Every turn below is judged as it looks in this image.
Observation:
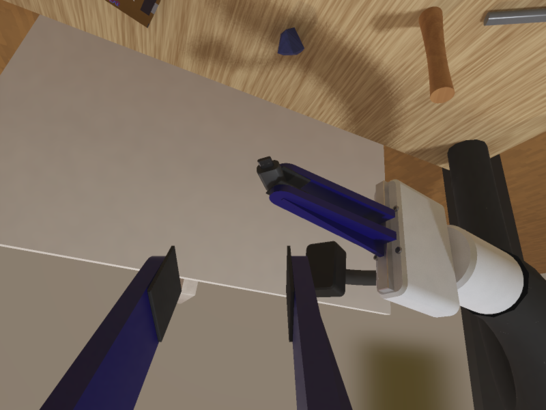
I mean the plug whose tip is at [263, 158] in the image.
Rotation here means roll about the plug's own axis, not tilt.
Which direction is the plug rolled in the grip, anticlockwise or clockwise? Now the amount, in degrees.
15 deg anticlockwise
